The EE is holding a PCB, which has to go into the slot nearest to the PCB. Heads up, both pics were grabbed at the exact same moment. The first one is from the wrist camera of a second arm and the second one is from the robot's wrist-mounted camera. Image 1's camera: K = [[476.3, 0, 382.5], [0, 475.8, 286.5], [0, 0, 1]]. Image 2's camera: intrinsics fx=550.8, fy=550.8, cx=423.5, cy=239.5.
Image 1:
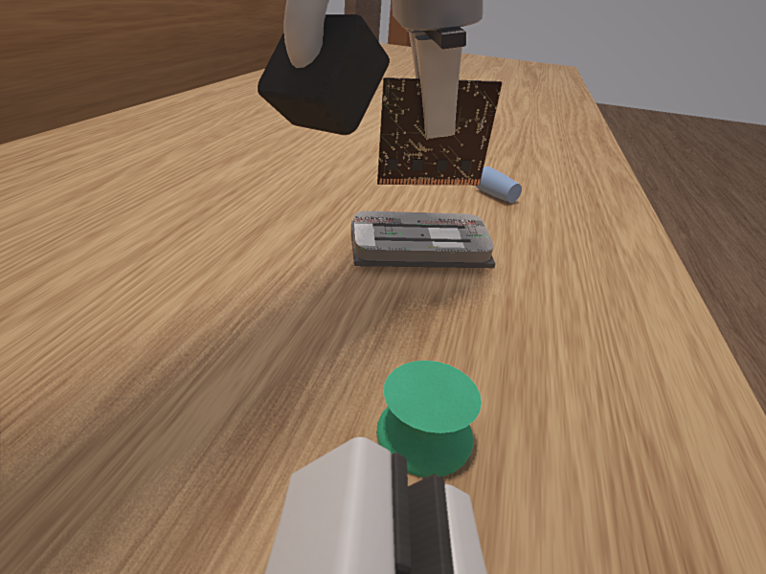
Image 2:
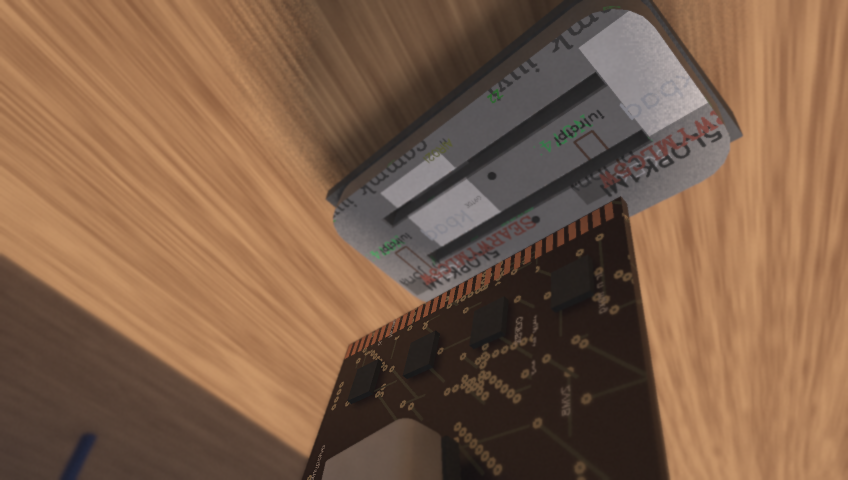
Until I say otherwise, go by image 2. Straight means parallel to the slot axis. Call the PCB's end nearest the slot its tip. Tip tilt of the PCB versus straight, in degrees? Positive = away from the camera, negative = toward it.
+2°

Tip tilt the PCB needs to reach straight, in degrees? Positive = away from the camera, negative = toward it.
-2°

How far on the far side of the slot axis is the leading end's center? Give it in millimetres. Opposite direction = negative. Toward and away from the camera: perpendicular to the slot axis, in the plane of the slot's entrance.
-2

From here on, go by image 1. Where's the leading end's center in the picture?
(428, 184)

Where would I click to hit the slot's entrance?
(423, 239)

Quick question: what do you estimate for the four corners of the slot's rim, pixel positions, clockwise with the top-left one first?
(374, 237), (470, 239), (471, 242), (375, 240)

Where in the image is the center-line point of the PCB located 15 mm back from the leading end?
(432, 161)

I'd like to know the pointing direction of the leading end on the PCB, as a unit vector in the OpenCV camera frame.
[-0.06, 0.74, 0.67]

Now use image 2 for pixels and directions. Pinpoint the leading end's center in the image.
(463, 285)

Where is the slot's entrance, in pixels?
(478, 161)

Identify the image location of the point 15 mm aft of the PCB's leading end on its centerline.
(450, 356)

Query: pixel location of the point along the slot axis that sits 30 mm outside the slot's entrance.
(459, 254)

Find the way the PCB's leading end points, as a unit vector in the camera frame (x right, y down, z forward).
[0.18, -0.65, 0.74]

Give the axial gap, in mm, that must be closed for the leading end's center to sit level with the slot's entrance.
39 mm

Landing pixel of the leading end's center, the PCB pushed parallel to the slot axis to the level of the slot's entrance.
(487, 154)

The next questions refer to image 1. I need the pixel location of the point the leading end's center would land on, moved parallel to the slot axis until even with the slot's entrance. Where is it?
(419, 239)

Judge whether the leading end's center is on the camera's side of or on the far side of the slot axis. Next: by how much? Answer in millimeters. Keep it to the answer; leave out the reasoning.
1 mm to the camera's side

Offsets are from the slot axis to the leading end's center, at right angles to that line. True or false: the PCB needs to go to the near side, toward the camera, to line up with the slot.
False
